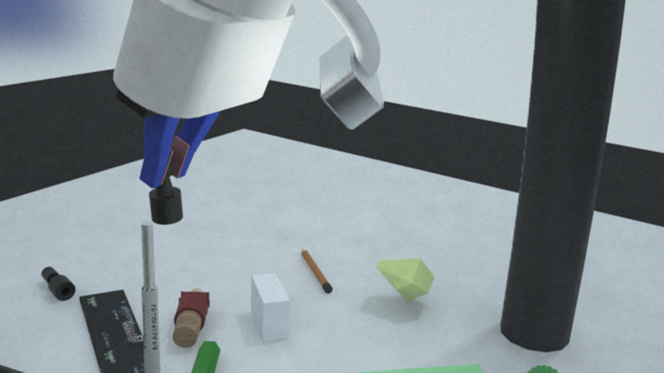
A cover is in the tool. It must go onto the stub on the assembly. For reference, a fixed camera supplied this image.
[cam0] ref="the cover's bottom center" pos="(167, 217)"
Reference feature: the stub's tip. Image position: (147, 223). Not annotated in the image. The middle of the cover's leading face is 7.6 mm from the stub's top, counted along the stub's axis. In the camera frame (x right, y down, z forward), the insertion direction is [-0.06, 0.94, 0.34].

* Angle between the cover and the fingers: 23°
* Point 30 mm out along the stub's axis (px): (145, 179)
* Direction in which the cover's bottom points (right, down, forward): [-0.01, 0.91, 0.42]
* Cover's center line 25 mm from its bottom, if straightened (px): (166, 180)
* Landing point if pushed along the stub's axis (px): (167, 229)

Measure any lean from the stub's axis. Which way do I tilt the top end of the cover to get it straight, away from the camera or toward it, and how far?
Away from the camera, 4 degrees

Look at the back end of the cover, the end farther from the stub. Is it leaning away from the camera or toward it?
Toward it

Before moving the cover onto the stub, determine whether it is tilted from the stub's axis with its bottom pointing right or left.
Right

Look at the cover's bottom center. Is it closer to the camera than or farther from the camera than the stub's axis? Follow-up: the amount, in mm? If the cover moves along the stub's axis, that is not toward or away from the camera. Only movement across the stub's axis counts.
Closer, 11.0 mm
